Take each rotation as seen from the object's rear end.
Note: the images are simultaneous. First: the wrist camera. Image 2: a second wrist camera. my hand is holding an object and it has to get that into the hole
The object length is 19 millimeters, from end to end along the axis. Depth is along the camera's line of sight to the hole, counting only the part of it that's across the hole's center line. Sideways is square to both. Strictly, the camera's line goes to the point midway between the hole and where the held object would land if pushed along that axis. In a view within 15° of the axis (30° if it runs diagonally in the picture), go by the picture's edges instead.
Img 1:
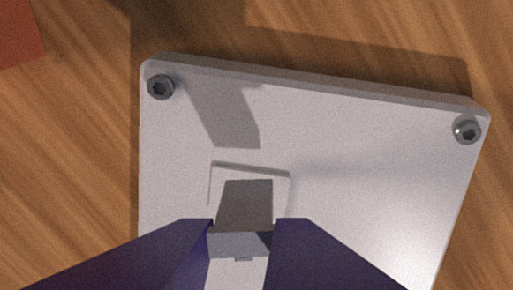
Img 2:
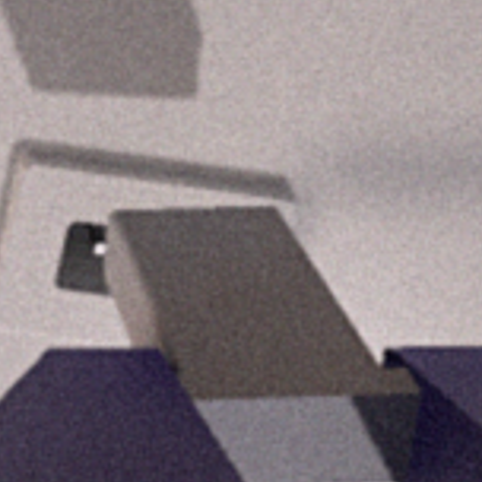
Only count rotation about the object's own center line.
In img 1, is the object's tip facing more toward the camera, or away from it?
Away
